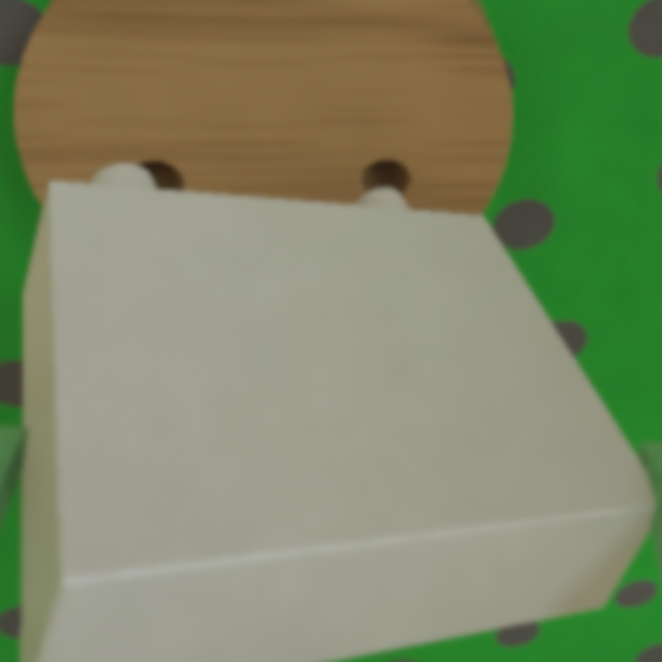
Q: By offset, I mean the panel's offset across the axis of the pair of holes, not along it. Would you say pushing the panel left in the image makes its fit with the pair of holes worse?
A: Yes
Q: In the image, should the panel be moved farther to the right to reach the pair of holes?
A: Yes
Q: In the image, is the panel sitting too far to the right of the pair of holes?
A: No
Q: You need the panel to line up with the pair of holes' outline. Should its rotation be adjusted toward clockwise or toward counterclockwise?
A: It should be adjusted toward counterclockwise.
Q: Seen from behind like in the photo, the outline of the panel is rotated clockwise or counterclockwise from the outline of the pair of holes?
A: clockwise
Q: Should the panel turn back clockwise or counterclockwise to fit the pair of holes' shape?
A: counterclockwise
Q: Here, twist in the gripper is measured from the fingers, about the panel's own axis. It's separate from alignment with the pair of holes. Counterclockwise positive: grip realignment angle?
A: +14°
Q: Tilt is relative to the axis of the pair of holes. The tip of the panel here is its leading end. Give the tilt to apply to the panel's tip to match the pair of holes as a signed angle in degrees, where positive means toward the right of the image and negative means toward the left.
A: +13°
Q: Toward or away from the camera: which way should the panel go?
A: Away from the camera
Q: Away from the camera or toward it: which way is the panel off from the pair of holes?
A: toward
